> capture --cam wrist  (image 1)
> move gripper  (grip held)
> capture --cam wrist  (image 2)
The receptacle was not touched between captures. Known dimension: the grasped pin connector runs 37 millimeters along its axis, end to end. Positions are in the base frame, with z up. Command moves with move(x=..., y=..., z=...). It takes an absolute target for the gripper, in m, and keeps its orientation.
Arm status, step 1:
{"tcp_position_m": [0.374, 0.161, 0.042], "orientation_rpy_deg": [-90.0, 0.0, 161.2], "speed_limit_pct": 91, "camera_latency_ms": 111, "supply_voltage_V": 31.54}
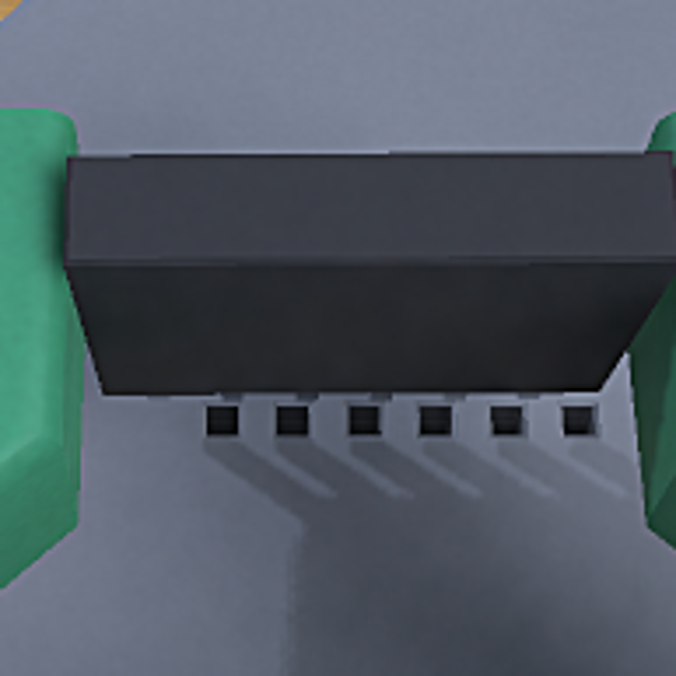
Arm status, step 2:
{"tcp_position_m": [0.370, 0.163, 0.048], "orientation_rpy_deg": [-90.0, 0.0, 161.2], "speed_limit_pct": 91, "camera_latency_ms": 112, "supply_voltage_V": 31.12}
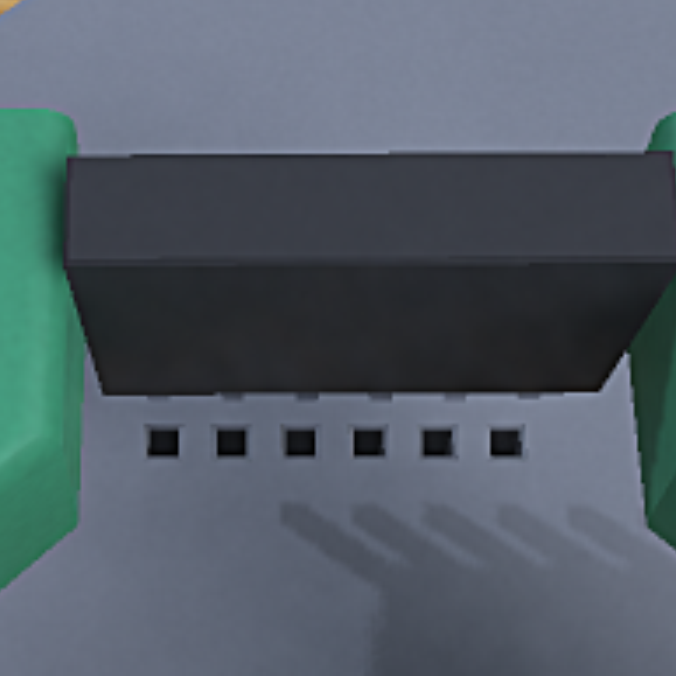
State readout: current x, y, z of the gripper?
[0.370, 0.163, 0.048]
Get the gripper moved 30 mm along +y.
move(x=0.370, y=0.193, z=0.048)
